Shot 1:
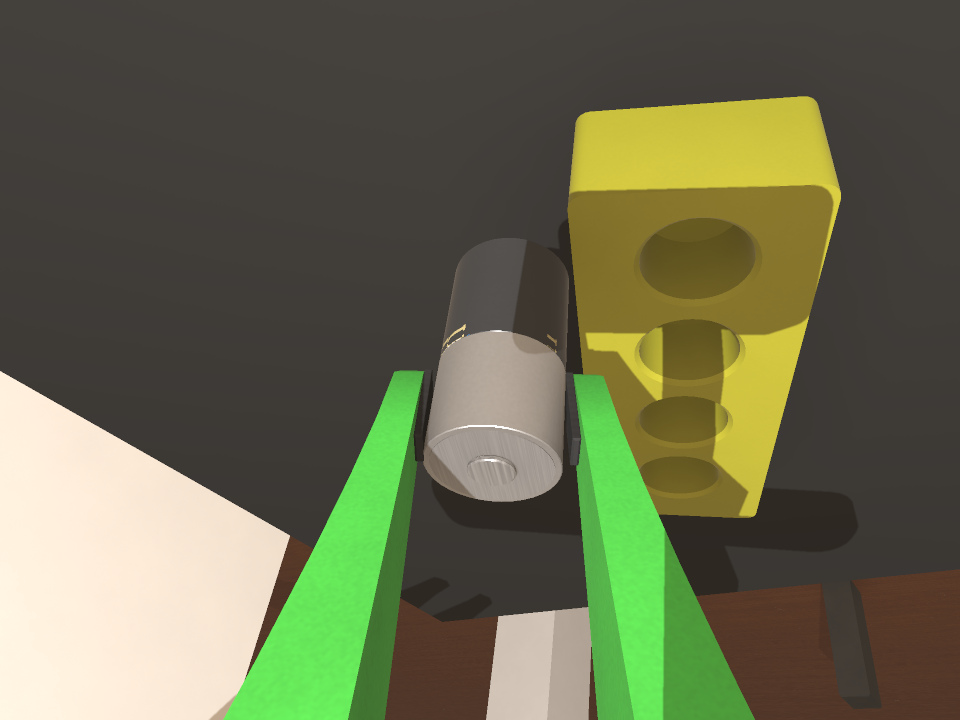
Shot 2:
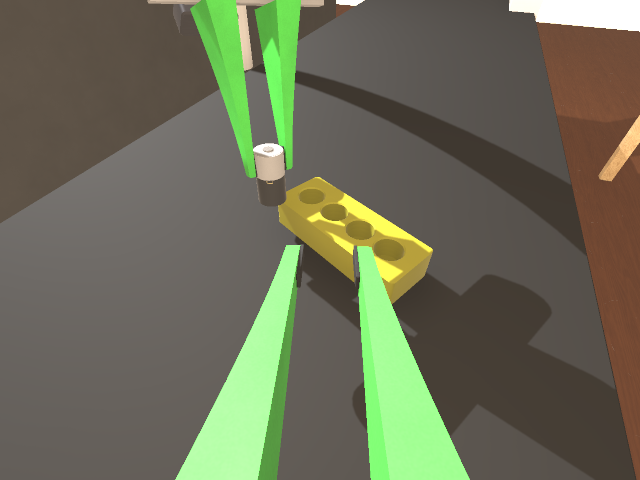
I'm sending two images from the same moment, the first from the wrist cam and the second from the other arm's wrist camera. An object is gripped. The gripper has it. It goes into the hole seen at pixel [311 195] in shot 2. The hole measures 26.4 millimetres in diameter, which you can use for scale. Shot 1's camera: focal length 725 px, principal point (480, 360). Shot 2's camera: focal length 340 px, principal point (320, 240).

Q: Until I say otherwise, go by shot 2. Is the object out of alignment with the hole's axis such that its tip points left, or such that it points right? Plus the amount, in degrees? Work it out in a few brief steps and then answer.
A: Tip at (272, 198)
50 mm back along its center line: (268, 149)
If it were straight, that would be at (267, 151)
The difference has a component of 0.5 px right
At about 1.19 px/mm, that's 0.5 / 1.19 = 0.4 mm
Its back end leans asin(0.4 / 50) = 0° that way
Answer: 0°
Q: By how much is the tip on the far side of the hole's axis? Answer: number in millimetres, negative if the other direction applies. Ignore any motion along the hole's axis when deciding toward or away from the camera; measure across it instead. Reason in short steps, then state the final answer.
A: Shot 2: tip at (272, 198), hole at (311, 195)
Shot 1: tip at (511, 280), hole at (696, 264)
Let g be the gap along the axis, d the offset away from shot 2's camera, and s the offset to the right in shot 2
s ≈ -38.2 mm
In shot 2 it looks -3.0 mm out along the axis: 0.8 g + 0.6 d + 0.04 s = -3.0
In shot 1 it looks -0.5 mm out along the axis: 0.7 g - 0.52 d + 0.48 s = -0.5
Solving: g = 11.9 mm, d = -18.3 mm
Answer: -18.3
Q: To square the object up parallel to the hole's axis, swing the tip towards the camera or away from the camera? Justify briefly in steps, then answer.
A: If it were straight, the object would be seen about 53° from end-on
It's seen about 56° from end-on
Its back end leans 56 - 53 = 3° away from the camera, so its tip points towards the camera
Answer: away
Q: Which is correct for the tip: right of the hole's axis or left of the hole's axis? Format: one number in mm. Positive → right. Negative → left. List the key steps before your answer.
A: Tip at (272, 198), hole at (311, 195)
Gap along the axis ≈ 11.9 mm
Pushed straight in, it lands at (273, 208)
Its miss has a component of 38.6 px left
Scale that way ≈ 1.01 px/mm
Offset = 38.6 / 1.01 = 38.2 mm
Answer: -38.2
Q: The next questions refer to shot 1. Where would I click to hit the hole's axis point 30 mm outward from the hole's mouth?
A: (703, 365)
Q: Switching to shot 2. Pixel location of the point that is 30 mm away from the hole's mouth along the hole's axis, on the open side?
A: (311, 170)
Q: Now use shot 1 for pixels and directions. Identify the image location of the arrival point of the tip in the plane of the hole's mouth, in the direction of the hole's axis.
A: (517, 244)
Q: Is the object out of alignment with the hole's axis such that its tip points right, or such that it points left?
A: left
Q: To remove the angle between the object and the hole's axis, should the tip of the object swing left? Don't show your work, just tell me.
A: no
